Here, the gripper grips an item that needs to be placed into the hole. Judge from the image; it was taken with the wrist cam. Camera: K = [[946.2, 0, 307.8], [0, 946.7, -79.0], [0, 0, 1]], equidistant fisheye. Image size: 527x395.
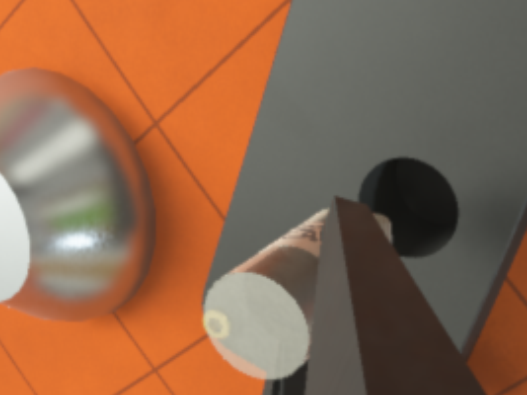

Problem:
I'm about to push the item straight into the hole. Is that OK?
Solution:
Yes. It's lined up and straight, so guide it straight in.
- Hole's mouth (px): [407, 208]
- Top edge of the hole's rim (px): [408, 157]
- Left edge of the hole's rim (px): [358, 201]
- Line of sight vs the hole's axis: 28°
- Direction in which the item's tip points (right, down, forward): [0.44, -0.03, 0.90]
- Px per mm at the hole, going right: 5.7
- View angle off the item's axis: 30°
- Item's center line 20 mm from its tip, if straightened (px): [324, 271]
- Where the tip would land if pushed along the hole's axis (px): [403, 205]
